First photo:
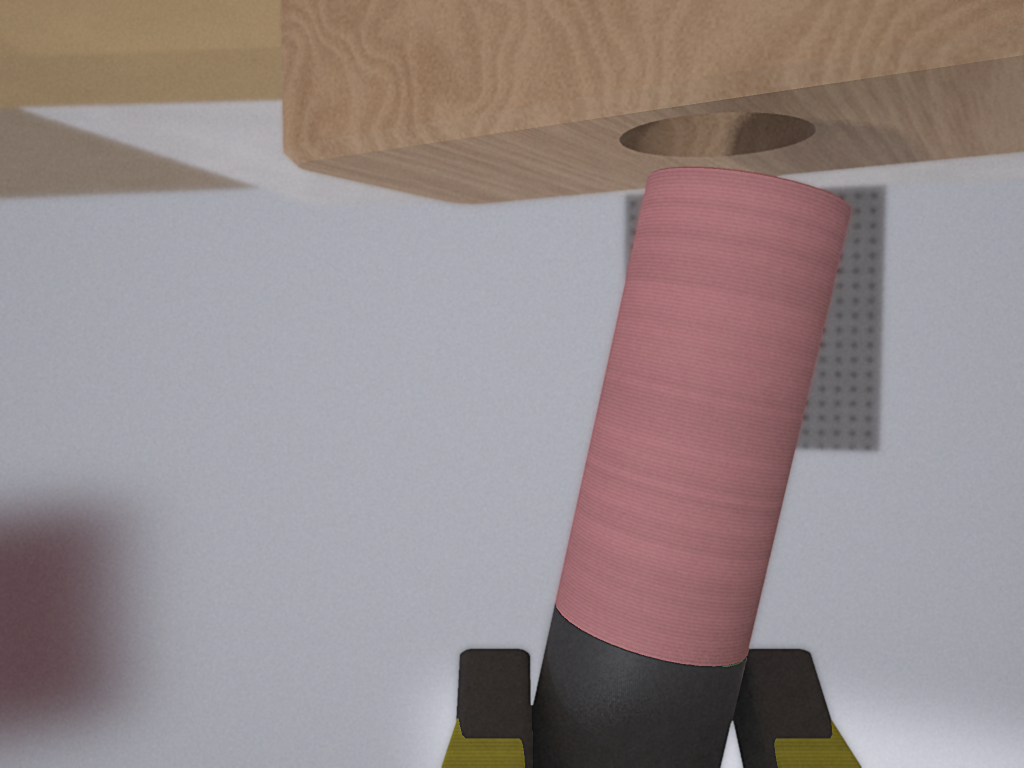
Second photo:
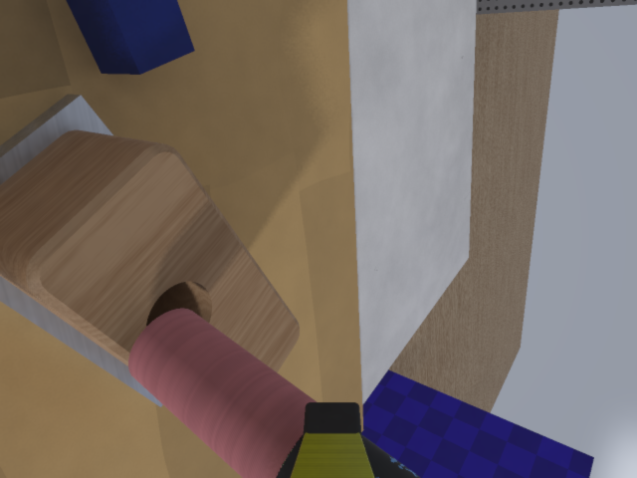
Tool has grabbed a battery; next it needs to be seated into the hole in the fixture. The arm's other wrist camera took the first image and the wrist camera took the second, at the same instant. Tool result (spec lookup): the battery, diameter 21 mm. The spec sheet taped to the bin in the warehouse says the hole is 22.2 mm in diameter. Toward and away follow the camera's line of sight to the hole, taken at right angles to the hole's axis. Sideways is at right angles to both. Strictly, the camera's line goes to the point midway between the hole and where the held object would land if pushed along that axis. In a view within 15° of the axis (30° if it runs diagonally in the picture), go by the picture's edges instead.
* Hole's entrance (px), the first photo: (715, 137)
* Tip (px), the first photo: (747, 192)
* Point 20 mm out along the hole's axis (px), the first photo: (712, 308)
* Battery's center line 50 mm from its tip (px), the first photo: (643, 649)
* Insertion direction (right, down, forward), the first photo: [0.00, -1.00, -0.06]
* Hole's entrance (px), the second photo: (181, 319)
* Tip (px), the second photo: (165, 344)
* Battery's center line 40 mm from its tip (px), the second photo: (280, 438)
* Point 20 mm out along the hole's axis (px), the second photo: (228, 342)
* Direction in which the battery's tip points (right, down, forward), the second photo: [-0.79, -0.40, 0.46]
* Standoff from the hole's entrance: 8 mm
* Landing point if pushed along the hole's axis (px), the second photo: (146, 333)
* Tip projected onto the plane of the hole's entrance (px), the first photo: (748, 112)

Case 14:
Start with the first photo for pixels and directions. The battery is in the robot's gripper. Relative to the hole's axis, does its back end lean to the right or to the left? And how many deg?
Left, 12°

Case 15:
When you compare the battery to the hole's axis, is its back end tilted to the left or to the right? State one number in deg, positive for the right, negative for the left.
-12

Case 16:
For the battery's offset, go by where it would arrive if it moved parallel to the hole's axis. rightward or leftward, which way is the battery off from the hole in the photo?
rightward

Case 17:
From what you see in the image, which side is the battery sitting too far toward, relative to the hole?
The right

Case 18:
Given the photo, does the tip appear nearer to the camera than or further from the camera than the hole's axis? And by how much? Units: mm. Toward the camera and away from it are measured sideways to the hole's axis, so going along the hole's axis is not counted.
Nearer, 10 mm

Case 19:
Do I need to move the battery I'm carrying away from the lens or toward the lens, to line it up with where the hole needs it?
I need to move it away from the lens.

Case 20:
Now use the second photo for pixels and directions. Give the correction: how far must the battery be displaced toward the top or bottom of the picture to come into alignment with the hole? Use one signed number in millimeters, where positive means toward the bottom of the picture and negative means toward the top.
-8 mm

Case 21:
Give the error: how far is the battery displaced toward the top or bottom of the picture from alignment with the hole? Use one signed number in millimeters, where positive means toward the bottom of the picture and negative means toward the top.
+8 mm
